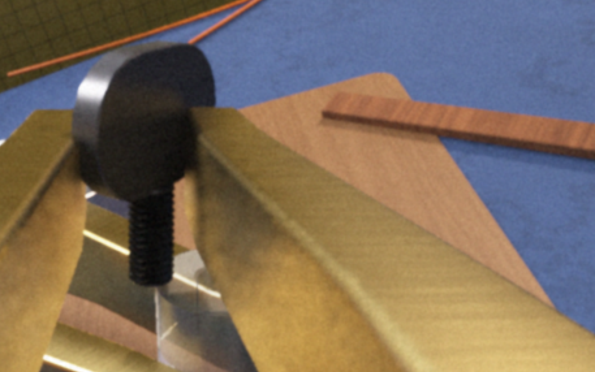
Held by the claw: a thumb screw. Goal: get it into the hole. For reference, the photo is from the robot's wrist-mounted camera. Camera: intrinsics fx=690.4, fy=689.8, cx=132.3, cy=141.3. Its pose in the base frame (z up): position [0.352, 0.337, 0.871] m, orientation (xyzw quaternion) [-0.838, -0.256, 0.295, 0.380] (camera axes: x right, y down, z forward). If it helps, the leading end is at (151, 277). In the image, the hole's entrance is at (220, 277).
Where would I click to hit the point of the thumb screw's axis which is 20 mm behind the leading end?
(151, 167)

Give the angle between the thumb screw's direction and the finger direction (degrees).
90.0 degrees

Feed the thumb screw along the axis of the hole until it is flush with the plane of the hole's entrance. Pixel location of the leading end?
(151, 286)

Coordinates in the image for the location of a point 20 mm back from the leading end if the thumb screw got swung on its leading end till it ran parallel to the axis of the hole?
(146, 170)

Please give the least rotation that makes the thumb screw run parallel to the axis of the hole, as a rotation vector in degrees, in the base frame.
[4, 1, 0]

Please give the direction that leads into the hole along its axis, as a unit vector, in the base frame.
[0.00, -0.35, -0.93]

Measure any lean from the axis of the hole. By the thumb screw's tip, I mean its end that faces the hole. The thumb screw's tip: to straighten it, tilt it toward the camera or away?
Away, by 3.5°.

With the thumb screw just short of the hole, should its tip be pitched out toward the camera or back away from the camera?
Back away from the camera

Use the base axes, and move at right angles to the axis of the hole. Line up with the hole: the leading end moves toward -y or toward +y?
+y

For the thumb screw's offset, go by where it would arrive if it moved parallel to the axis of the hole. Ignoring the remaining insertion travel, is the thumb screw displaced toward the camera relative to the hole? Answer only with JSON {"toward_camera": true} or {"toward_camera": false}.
{"toward_camera": true}

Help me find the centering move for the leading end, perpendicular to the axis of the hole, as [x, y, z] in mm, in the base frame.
[6.9, 9.5, -3.6]

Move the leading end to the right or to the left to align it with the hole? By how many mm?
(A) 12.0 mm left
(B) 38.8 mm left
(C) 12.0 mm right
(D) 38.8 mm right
C

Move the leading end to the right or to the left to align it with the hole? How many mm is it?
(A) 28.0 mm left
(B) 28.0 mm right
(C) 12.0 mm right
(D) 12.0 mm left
C

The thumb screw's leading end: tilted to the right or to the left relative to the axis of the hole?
left

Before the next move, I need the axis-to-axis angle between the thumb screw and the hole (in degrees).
4.1 degrees
